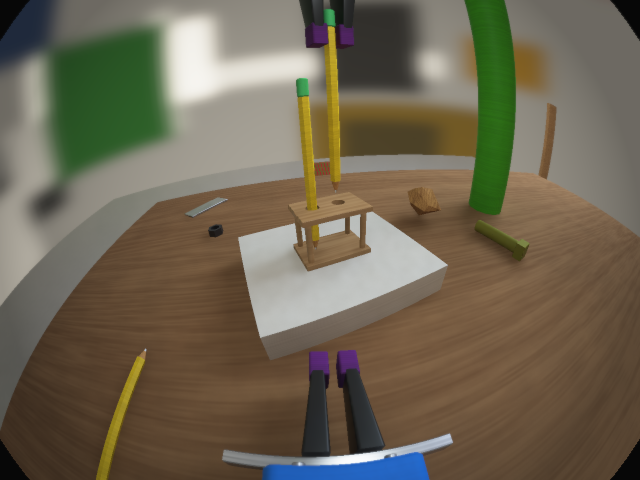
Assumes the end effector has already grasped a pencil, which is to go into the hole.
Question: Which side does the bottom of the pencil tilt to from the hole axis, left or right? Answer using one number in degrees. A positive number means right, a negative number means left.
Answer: -1
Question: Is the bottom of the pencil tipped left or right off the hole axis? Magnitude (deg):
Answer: 1° left
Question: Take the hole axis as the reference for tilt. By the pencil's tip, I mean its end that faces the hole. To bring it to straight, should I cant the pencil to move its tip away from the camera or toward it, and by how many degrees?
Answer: Tip toward the camera, 5°
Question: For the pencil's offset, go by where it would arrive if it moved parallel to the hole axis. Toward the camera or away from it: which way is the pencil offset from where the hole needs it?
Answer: Toward
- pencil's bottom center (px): x=335, y=192
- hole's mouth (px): x=338, y=202
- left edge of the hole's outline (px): x=331, y=202
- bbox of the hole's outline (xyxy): [331, 199, 344, 204]
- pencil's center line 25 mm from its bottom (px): x=335, y=162
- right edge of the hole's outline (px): x=344, y=202
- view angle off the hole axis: 68°
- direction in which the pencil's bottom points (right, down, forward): [0.05, 0.80, 0.59]
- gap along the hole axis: 10.2 mm
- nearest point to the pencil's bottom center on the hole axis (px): x=337, y=190
